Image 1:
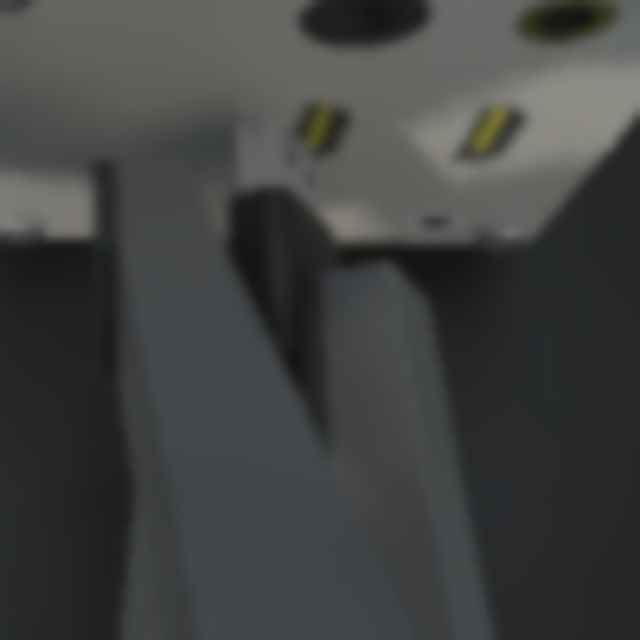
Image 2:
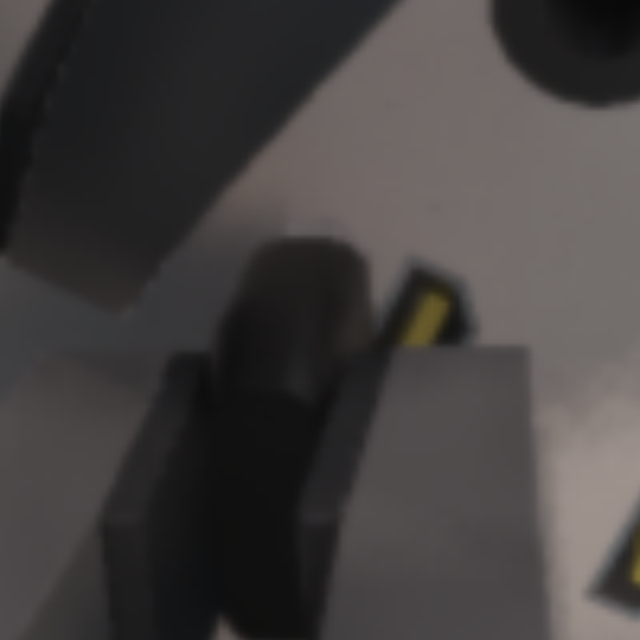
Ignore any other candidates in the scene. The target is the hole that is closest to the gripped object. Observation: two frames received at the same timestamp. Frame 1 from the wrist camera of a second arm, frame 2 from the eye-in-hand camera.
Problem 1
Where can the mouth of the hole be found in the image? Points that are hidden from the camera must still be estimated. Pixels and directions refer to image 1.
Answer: [319, 133]

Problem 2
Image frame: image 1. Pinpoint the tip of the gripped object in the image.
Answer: [280, 139]

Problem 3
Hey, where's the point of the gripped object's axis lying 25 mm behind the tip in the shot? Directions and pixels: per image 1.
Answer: [290, 357]

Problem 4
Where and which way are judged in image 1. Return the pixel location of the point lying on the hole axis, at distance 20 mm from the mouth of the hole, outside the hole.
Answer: [329, 303]

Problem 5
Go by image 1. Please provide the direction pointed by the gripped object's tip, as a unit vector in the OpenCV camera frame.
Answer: [0.02, -0.92, 0.39]

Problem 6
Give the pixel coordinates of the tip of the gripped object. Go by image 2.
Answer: [337, 328]

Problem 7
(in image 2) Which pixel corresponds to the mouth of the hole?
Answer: [398, 380]

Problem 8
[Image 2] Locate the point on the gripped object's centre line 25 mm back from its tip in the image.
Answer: [273, 510]

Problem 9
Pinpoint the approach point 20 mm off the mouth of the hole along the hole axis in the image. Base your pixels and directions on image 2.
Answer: [356, 526]

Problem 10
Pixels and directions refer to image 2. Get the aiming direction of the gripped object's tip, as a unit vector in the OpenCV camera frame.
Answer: [0.01, -0.39, 0.92]

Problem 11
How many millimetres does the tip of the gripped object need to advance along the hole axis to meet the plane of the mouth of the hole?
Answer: 1.7 mm

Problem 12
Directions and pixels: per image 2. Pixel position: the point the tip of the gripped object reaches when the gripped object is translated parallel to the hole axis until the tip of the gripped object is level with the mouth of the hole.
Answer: [341, 318]

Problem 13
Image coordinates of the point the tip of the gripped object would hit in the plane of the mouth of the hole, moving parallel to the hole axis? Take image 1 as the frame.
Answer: [279, 125]

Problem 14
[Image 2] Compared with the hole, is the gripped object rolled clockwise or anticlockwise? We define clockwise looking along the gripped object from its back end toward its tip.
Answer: anticlockwise

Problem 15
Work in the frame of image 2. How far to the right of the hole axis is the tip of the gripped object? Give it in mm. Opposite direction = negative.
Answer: -4.4

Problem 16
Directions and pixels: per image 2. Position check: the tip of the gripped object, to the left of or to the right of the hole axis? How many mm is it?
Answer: left, 4.4 mm

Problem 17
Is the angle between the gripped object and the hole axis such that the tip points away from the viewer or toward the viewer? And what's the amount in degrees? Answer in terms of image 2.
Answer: away, 0.4°

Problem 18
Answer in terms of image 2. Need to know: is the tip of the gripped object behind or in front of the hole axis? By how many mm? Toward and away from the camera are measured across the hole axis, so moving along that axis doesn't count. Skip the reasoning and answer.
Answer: in front, 2.7 mm

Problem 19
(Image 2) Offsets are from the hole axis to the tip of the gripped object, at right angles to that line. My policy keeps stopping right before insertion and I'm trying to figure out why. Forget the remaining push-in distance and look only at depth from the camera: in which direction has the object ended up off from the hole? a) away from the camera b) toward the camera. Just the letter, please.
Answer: b

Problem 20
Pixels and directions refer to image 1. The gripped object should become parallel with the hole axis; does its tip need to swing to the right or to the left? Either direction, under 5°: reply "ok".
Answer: ok

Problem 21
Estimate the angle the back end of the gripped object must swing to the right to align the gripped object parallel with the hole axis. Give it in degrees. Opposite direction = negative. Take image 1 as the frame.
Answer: -0.1
